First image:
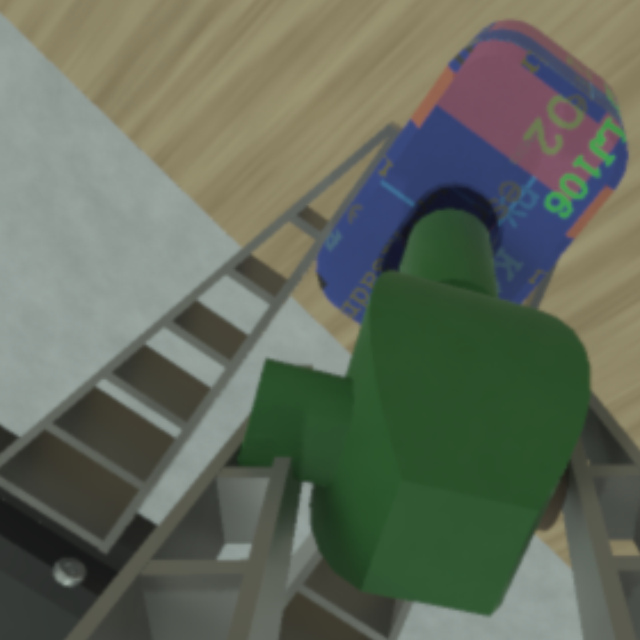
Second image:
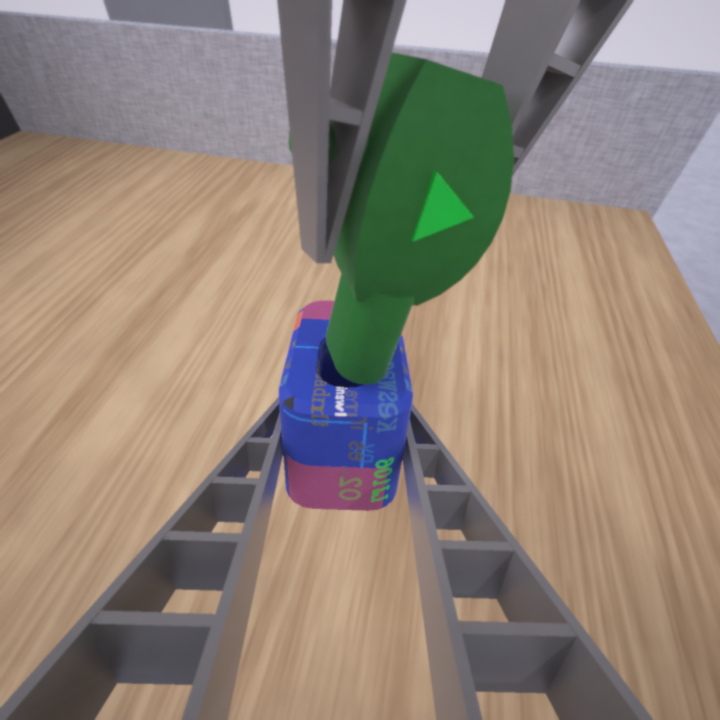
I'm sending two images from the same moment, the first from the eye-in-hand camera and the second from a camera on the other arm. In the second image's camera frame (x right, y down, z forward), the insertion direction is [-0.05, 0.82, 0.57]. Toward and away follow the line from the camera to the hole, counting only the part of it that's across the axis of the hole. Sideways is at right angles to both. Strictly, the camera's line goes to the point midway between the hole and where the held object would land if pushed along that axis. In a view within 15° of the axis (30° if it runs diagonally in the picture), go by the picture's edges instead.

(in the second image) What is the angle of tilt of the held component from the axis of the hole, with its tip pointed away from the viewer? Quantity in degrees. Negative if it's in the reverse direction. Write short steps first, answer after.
If it were straight, the held component would be seen about 55° from end-on
It's seen about 55° from end-on
Its rear end leans 55 - 55 = 0°
Answer: 0

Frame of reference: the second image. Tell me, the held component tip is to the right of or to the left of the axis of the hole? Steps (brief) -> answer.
Tip at [354, 355], hole at [346, 357]
Gap along the axis ≈ 1.5 mm
Pushed straight in, it lands at [353, 361]
Its miss has a component of 7.5 px to the right
Scale that way ≈ 4.51 px/mm
Offset = 7.5 / 4.51 = 1.7 mm
Answer: Right

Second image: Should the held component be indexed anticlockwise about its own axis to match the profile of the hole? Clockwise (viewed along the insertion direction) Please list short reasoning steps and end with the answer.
Across its tip, its midline runs from [331, 355] to [376, 356]
Matched to the hole, that would run from [330, 351] to [377, 360]
So it's rolled about 17° anticlockwise
Answer: No

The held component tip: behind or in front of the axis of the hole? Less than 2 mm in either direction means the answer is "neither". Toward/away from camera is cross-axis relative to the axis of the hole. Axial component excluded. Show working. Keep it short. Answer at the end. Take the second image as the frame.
The second image: tip at [354, 355], hole at [346, 357]
The first image: tip at [440, 269], hole at [438, 251]
Let g be the gap along the axis, d the offset away from the second image's camera, and s the offset to the right in the second image
s ≈ 1.7 mm
In the second image it looks 0.4 mm out along the axis: 0.82 g + 0.58 d - 0.01 s = 0.4
In the first image it looks 2.2 mm out along the axis: 0.35 g - 0.91 d + 0.22 s = 2.2
Solving: g = 1.5 mm, d = -1.4 mm
Answer: neither

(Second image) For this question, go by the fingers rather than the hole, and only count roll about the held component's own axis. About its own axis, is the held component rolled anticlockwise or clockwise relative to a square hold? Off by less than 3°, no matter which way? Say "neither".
Clockwise

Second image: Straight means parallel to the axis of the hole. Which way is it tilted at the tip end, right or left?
left

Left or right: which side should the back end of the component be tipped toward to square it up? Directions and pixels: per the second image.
Left
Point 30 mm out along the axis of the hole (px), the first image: [399, 341]
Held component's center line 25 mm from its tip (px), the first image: [443, 372]
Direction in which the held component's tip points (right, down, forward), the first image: [-0.04, -0.48, 0.88]
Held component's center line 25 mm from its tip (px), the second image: [387, 249]
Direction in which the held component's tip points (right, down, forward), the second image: [-0.24, 0.78, 0.57]
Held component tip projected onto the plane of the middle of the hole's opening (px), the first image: [442, 266]

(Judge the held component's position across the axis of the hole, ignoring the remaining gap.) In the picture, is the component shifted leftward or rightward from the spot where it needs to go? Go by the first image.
It's shifted rightward.
